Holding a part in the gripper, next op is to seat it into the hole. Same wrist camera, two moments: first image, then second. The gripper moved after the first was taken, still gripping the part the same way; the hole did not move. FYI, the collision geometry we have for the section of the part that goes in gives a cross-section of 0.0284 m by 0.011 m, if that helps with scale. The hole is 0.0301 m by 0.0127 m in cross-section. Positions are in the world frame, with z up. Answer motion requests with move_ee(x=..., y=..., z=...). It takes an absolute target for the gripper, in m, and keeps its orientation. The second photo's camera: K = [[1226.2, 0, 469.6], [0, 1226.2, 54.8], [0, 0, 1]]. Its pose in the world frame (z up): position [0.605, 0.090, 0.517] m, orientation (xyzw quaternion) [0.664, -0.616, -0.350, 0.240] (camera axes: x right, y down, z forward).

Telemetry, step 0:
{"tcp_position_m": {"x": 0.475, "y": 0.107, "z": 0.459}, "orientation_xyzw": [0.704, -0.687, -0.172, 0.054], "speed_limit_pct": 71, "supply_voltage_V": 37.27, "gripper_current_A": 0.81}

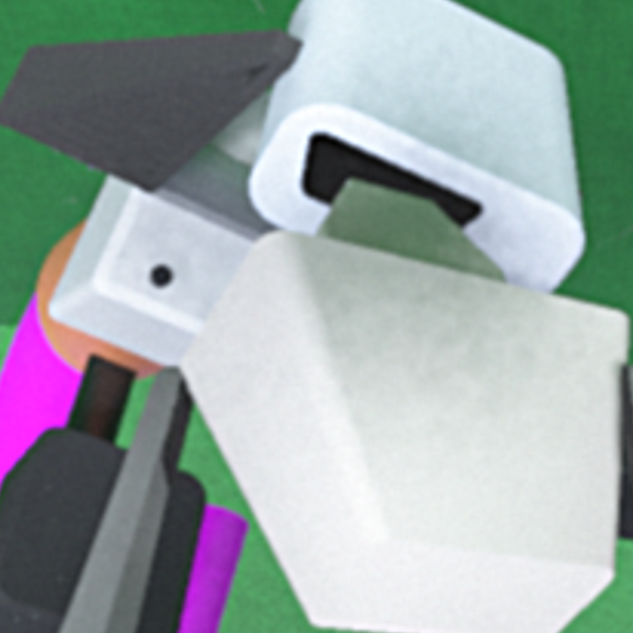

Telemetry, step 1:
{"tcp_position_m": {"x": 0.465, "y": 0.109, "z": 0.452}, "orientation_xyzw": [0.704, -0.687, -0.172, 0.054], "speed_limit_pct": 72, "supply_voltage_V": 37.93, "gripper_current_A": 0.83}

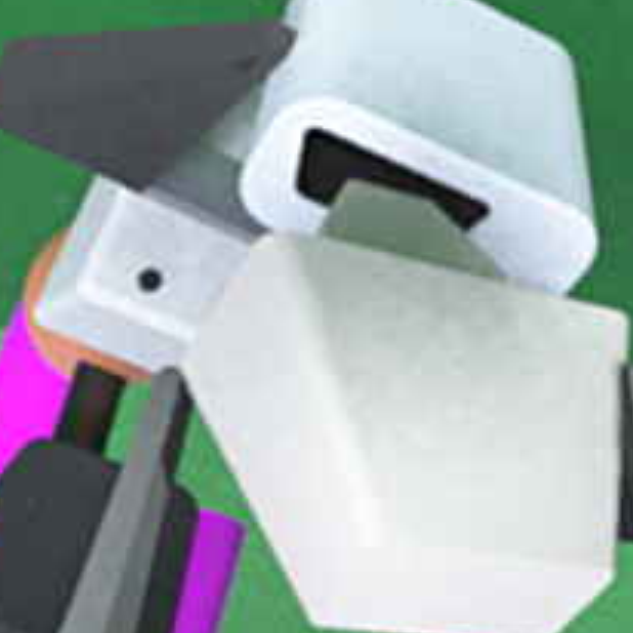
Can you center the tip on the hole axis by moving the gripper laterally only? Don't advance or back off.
move_ee(x=0.465, y=0.109, z=0.452)
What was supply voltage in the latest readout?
37.93 V
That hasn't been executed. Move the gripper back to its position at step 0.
move_ee(x=0.475, y=0.107, z=0.459)
